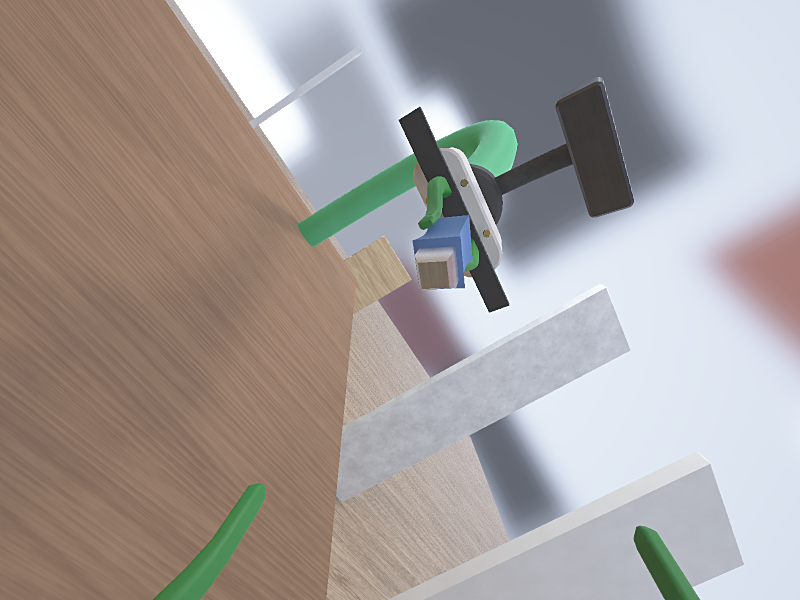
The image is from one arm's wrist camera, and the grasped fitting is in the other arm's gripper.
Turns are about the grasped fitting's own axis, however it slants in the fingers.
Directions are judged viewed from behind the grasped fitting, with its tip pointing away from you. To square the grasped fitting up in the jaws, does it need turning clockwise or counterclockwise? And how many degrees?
clockwise, 20 deg
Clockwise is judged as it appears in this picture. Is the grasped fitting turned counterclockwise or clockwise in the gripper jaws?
clockwise
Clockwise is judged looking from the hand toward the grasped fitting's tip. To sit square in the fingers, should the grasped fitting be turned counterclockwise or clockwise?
clockwise
